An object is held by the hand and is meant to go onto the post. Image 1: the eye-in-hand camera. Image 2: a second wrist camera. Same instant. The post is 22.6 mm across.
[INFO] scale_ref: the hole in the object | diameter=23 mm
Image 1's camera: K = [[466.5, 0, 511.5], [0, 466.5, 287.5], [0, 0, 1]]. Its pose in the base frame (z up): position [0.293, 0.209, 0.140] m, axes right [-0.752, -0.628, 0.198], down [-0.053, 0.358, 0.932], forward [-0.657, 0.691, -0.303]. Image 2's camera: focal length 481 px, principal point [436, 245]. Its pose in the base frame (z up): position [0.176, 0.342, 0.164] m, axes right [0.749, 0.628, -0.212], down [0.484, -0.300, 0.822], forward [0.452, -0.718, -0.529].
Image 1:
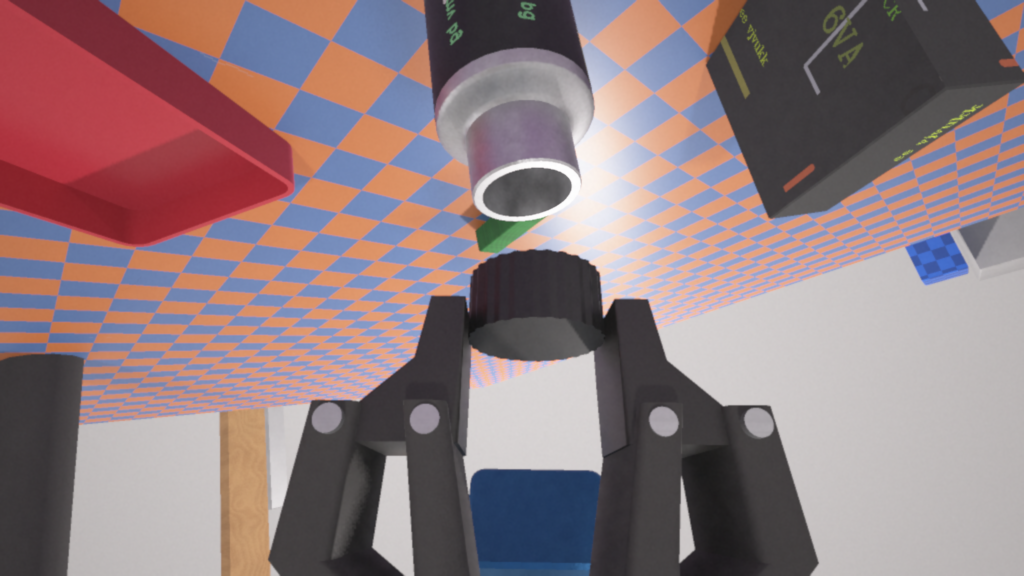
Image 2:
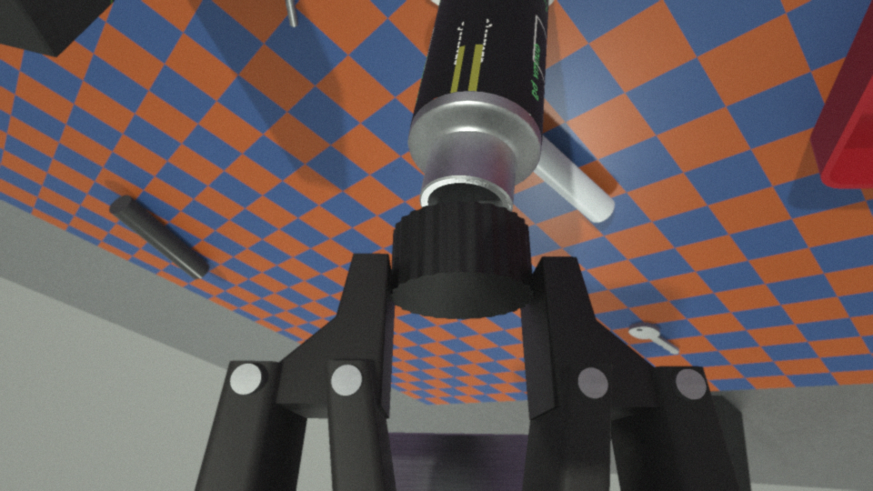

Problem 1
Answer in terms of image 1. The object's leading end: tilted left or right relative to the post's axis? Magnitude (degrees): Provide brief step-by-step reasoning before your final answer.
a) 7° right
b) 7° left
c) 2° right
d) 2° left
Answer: Leading end at [535, 281]
10 mm back along its center line: [535, 325]
If it were straight, that would be at [542, 325]
The difference has a component of 6.2 px left
At about 4.86 px/mm, that's 6.2 / 4.86 = 1.3 mm
Its back end leans asin(1.3 / 10) = 7° that way, so its leading end points right
So: a
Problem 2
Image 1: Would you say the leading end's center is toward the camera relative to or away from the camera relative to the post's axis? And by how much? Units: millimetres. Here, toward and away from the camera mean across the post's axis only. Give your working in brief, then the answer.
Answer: Image 1: leading end at [535, 281], post at [527, 194]
Image 2: leading end at [460, 235], post at [465, 206]
Let g be the gap along the axis, d the offset away from image 1's camera, and s the offset to the right in image 1
s ≈ -1.4 mm
In image 1 it looks 18.3 mm out along the axis: 0.86 g + 0.52 d = 18.3
In image 2 it looks 5.9 mm out along the axis: 0.82 g - 0.57 d + 0.08 s = 5.9
Solving: g = 14.8 mm, d = 10.7 mm
So: away, 10.7 mm
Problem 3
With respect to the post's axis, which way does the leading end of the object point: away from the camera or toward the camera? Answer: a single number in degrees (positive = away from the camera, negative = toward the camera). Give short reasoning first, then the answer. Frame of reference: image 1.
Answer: Leading end at [535, 281]
10 mm back along its center line: [535, 325]
If it were straight, that would be at [542, 325]
The difference has a component of 1.3 px toward the camera
At about 1.28 px/mm, that's 1.3 / 1.28 = 1.0 mm
Its back end leans asin(1.0 / 10) = 6° that way, so its leading end points away from the camera
So: 6
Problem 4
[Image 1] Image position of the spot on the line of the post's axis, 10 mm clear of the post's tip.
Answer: [534, 238]
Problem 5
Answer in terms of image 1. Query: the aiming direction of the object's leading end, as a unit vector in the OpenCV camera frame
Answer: [0.01, -0.90, 0.43]
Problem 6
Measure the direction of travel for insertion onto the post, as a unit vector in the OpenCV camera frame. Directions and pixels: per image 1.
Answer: [-0.13, -0.93, 0.35]
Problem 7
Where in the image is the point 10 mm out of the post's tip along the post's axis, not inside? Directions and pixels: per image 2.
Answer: [460, 242]
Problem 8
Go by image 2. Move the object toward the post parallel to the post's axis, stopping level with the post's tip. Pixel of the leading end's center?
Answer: [468, 178]
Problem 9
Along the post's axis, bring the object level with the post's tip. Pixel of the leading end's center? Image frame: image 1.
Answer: [525, 220]
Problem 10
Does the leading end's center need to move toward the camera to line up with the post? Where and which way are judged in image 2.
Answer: no
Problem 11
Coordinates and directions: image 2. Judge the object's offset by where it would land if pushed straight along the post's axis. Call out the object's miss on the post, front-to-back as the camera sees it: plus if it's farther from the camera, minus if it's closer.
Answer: -10.9 mm
